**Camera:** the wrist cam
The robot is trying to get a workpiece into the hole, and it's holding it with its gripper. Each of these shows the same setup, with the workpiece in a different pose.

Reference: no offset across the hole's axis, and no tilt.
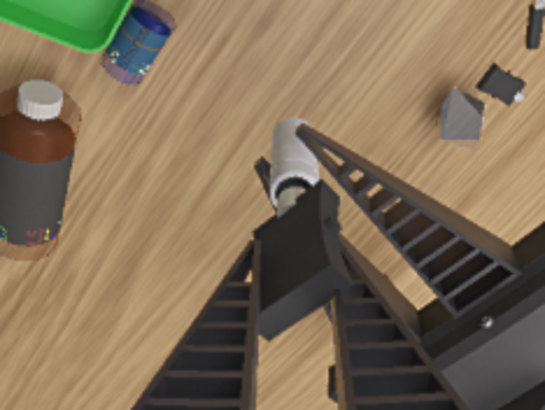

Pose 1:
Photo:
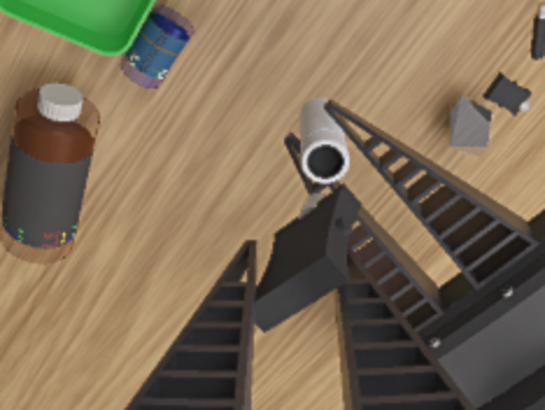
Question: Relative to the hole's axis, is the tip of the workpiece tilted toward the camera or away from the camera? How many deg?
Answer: Away, 4 degrees
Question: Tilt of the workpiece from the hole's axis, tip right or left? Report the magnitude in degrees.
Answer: Right, 10 degrees
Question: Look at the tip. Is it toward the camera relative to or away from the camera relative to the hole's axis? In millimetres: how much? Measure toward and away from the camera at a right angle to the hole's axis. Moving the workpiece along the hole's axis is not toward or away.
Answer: Away, 7 mm
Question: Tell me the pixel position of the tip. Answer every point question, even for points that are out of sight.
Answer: (320, 208)

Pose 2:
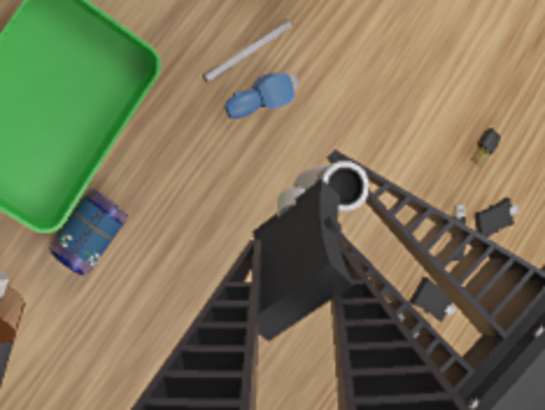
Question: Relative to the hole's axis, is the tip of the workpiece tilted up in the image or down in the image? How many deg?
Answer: Up, 31 degrees
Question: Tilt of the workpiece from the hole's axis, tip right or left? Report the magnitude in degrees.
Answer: Right, 10 degrees
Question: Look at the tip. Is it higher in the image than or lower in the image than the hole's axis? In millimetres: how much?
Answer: Lower, 5 mm
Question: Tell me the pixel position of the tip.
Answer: (295, 202)

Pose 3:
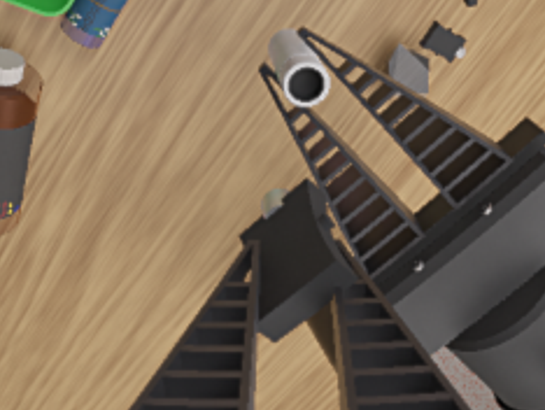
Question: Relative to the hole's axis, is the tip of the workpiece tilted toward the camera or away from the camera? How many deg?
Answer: 0 degrees
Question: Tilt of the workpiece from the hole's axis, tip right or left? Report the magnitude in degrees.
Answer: 0 degrees
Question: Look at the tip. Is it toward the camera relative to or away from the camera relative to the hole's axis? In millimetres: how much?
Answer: Away, 22 mm
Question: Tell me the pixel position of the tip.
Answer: (278, 203)

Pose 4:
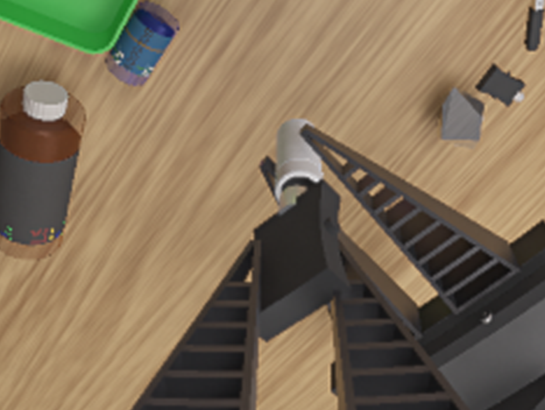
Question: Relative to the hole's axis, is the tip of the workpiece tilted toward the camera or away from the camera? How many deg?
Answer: Toward, 1 degree
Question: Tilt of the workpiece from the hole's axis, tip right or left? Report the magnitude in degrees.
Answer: Right, 1 degree
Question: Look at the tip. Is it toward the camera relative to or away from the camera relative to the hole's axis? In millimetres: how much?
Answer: Toward, 3 mm
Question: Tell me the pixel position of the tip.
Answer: (296, 200)

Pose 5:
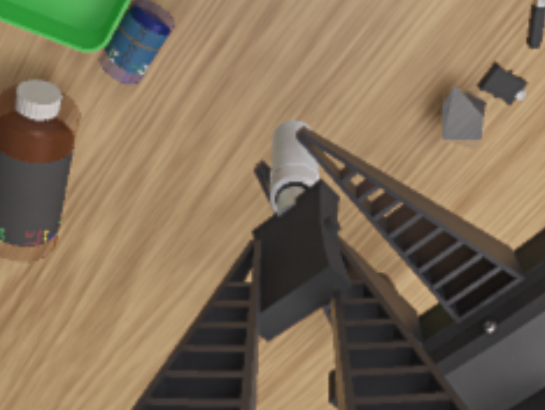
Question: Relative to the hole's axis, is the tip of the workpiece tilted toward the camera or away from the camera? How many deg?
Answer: 0 degrees
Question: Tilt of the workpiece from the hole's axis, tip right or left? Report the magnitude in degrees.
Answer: 0 degrees
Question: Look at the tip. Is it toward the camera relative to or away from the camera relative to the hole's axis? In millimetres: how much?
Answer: 0 mm
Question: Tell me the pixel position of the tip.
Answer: (294, 201)

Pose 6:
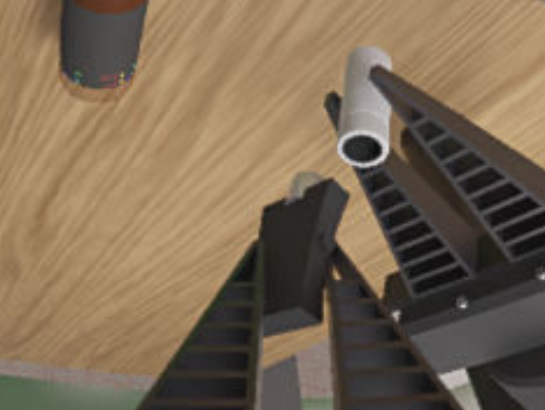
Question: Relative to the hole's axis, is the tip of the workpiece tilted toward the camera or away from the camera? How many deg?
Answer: Toward, 1 degree
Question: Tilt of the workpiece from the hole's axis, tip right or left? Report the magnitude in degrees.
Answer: Right, 5 degrees
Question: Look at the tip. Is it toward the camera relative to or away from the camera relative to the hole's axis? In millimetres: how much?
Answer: Away, 6 mm
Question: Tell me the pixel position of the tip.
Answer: (310, 182)

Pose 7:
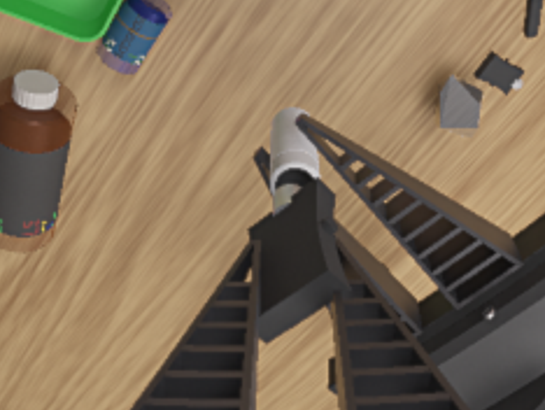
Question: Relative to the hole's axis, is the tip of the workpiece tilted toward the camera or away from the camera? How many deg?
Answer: Toward, 2 degrees
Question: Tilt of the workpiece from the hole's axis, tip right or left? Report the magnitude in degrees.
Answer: Left, 1 degree
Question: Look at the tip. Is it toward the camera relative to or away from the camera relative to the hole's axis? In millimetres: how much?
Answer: Away, 2 mm
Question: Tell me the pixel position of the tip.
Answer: (290, 198)
